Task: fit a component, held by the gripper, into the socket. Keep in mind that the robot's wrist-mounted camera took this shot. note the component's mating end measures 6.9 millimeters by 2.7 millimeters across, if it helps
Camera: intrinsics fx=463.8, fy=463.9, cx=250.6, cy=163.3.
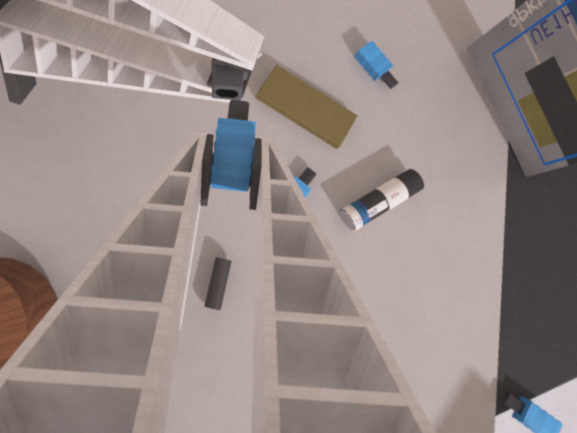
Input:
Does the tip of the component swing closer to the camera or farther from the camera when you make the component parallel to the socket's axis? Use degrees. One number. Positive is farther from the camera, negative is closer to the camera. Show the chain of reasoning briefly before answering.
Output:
Tip at (239, 102)
30 mm back along its center line: (230, 180)
If it were straight, that would be at (232, 173)
The difference has a component of 8.0 px farther from the camera
At about 1.94 px/mm, that's 8.0 / 1.94 = 4.1 mm
Its back end leans asin(4.1 / 30) = 8° that way, so its tip points closer to the camera
Answer: 8
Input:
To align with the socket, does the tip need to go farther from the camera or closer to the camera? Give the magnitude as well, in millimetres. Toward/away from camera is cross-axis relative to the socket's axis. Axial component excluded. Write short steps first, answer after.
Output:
Tip at (239, 102), socket at (226, 93)
Gap along the axis ≈ 10.9 mm
Pushed straight in, it lands at (241, 80)
Its miss has a component of 14.5 px closer to the camera
Scale that way ≈ 2.06 px/mm
Offset = 14.5 / 2.06 = 7.0 mm
Answer: farther, 7.0 mm
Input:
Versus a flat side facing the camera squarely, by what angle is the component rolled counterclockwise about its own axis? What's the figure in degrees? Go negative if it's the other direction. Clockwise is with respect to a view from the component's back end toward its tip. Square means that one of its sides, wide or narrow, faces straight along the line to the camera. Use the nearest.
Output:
1
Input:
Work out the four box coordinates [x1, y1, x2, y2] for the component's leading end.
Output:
[229, 99, 249, 105]
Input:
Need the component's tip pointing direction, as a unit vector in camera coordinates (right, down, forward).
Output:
[0.08, -0.86, 0.50]
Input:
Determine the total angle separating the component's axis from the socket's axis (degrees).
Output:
8 deg
